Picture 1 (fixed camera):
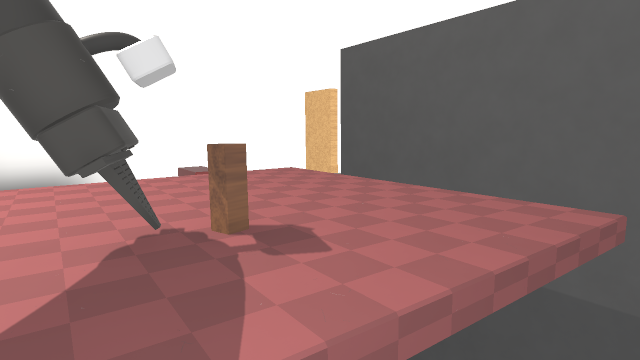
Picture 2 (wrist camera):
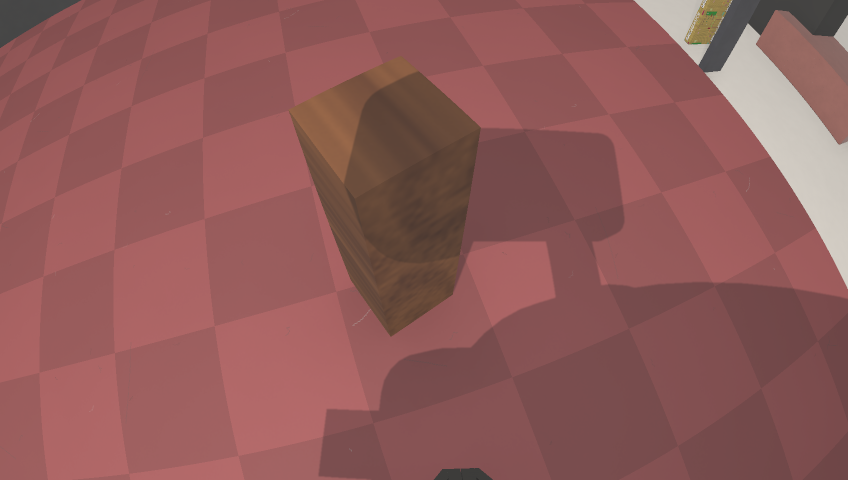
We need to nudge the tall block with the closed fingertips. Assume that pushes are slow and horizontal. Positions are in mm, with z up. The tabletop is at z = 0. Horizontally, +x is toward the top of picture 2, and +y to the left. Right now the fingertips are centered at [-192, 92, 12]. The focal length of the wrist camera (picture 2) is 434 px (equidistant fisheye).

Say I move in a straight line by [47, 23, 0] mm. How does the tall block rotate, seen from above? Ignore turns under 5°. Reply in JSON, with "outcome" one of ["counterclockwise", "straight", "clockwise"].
{"outcome": "clockwise"}

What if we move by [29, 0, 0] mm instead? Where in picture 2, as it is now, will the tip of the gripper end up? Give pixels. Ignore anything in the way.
[458, 372]
